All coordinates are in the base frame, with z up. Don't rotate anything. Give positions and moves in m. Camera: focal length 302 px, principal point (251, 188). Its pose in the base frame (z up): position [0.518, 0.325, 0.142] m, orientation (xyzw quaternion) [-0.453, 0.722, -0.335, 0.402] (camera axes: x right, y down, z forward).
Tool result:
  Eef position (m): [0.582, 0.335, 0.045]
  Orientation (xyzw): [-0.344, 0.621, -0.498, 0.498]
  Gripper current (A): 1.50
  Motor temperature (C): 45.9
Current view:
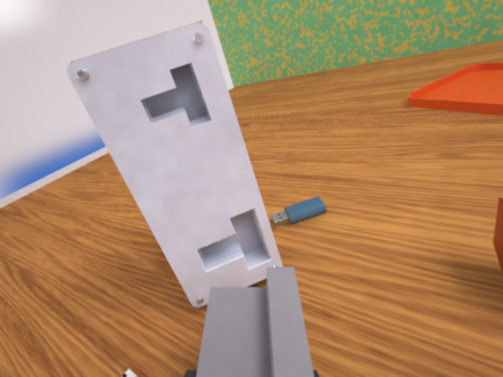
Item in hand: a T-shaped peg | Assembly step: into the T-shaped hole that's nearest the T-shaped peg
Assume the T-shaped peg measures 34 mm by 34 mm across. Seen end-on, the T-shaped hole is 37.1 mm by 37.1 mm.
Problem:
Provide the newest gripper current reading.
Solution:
1.50 A
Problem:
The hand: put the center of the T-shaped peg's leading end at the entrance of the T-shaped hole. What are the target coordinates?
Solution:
[0.629, 0.335, 0.038]
